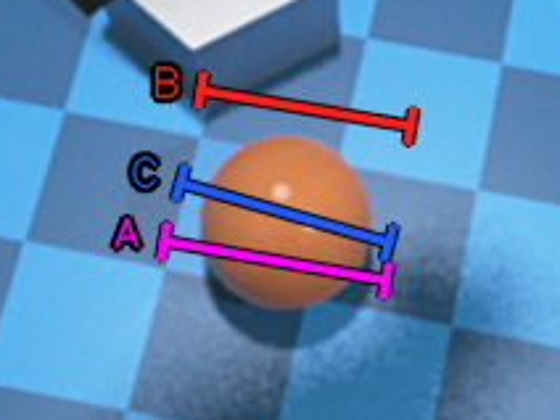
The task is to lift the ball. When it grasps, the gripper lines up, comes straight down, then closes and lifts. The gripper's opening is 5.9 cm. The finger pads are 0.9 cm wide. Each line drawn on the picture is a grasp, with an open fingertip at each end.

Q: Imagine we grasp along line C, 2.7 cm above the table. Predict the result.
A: It's held firmly, and lifts cleanly.
